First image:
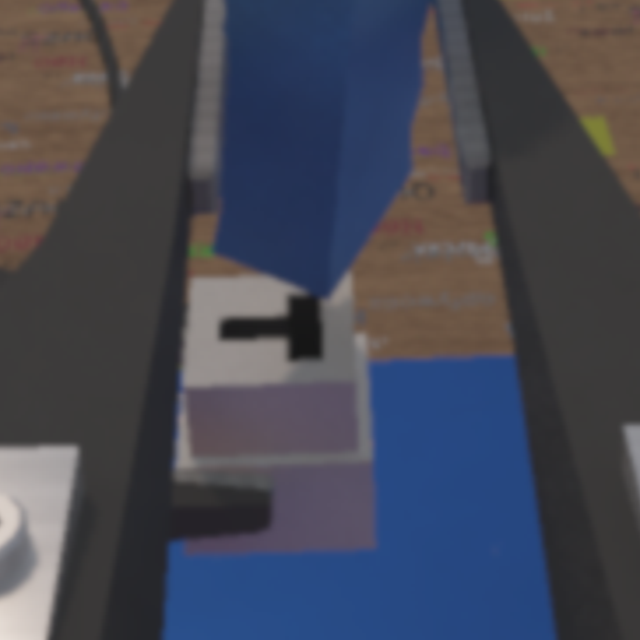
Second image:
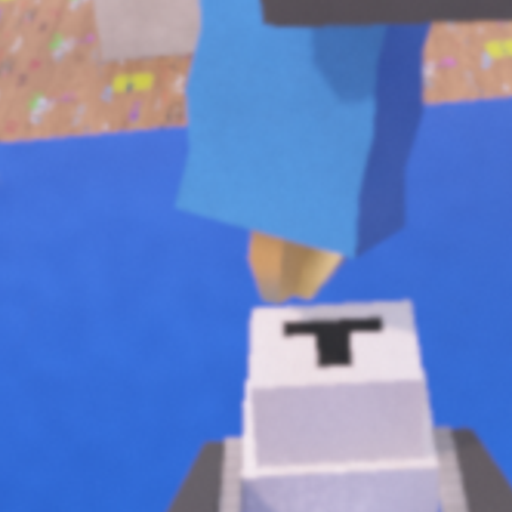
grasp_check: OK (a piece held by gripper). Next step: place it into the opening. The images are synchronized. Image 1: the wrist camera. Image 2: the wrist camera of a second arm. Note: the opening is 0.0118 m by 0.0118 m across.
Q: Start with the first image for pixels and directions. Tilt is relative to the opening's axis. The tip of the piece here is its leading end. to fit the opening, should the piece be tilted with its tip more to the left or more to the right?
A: right
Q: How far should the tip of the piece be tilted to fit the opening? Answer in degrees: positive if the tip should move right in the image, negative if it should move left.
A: +5°
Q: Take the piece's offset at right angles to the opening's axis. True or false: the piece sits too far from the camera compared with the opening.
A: True
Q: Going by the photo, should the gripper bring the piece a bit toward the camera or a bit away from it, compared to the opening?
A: A bit toward the camera, 5.5 mm.
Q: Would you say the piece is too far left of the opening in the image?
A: No
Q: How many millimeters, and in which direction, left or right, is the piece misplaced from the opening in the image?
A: 4.9 mm, right
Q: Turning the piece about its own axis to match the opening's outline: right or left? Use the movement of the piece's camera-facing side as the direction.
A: Right
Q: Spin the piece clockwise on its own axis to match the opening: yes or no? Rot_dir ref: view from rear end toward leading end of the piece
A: No
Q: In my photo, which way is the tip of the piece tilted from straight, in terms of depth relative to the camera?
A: Away from the camera
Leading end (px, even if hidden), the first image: (310, 267)
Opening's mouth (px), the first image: (270, 327)
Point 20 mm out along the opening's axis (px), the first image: (261, 182)
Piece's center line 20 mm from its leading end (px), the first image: (319, 142)
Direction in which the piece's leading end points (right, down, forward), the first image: [-0.04, 0.75, 0.66]
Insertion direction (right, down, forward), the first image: [0.04, 0.86, 0.51]
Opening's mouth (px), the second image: (333, 342)
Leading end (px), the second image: (282, 295)
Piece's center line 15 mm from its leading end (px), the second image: (297, 169)
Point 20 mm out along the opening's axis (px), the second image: (324, 177)
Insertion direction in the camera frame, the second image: [0.05, 0.84, 0.54]
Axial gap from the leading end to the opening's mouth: 3.9 mm
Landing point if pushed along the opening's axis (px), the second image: (284, 325)
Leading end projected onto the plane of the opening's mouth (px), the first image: (311, 294)
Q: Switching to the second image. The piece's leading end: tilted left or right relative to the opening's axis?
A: Left
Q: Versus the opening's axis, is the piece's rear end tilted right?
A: Yes
